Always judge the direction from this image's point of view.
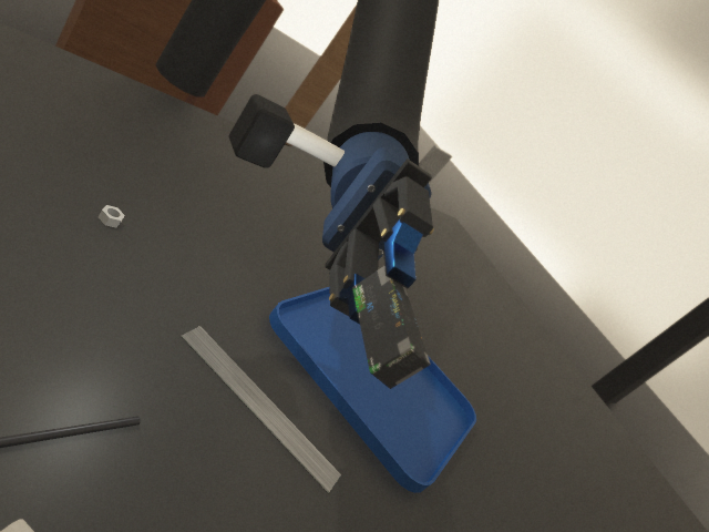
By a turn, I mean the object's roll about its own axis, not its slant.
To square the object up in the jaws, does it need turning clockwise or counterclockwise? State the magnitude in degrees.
counterclockwise, 17 deg
